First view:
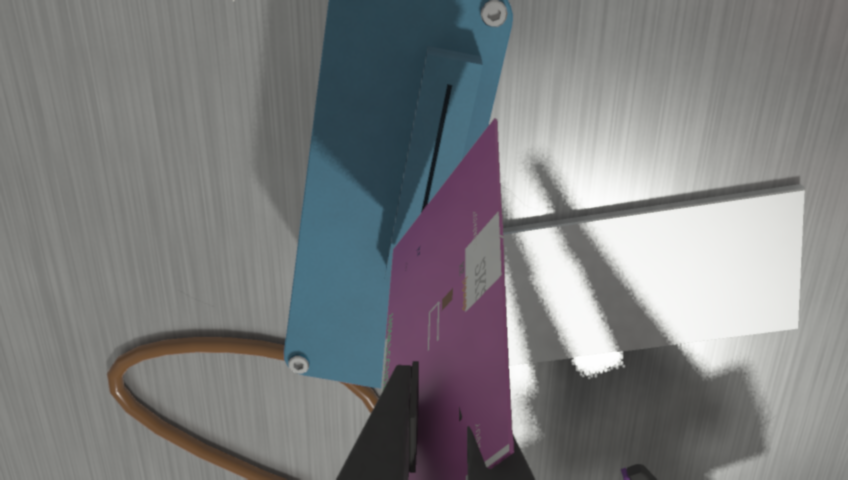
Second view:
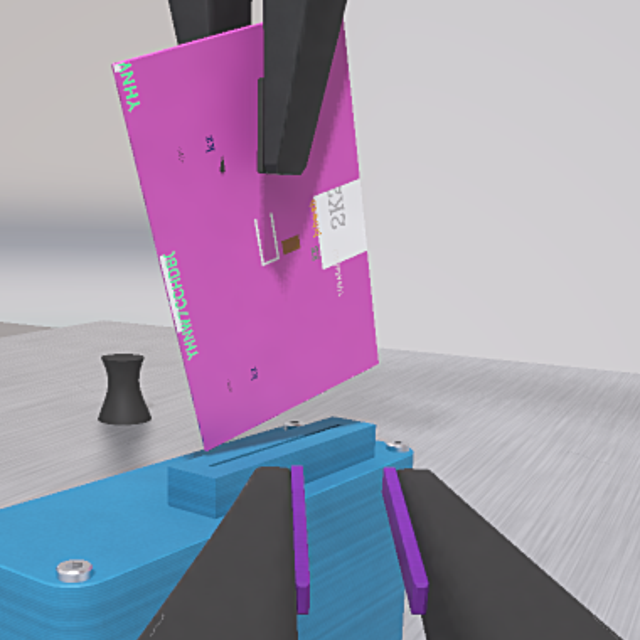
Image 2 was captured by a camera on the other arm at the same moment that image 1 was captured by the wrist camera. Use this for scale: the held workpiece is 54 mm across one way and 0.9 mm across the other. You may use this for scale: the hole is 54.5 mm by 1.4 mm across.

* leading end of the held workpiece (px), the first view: [440, 189]
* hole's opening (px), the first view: [430, 180]
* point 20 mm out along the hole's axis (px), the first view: [428, 211]
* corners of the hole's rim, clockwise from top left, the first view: [446, 87], [451, 88], [415, 264], [410, 263]
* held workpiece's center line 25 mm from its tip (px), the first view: [438, 261]
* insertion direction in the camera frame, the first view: [0.03, -0.45, 0.89]
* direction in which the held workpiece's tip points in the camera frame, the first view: [0.04, -0.73, 0.68]
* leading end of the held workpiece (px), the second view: [296, 405]
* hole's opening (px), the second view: [281, 443]
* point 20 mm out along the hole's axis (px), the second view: [283, 364]
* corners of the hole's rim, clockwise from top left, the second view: [210, 464], [337, 424], [341, 425], [215, 466]
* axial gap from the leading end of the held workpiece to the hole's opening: 0.98 cm
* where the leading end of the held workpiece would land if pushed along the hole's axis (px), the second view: [295, 443]
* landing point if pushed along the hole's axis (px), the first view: [440, 175]
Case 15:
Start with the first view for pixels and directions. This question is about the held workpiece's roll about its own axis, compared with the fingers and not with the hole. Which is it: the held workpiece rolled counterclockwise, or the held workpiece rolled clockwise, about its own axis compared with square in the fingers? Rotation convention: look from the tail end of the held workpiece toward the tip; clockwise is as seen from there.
clockwise
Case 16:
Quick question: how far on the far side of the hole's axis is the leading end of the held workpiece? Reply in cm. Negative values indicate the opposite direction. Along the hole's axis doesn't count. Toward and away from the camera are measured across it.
-0.17
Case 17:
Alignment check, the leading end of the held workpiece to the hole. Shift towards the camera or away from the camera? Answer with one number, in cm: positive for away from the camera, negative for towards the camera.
0.17
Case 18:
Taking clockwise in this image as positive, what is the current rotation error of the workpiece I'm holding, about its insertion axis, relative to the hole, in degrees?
+18°
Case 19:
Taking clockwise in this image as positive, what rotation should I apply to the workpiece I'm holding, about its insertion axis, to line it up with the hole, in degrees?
-18°
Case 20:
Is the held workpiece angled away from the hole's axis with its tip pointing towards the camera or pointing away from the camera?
towards
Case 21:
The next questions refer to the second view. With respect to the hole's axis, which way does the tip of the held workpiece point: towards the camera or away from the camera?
away
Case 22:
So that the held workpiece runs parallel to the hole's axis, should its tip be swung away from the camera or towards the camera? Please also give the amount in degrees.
18° towards
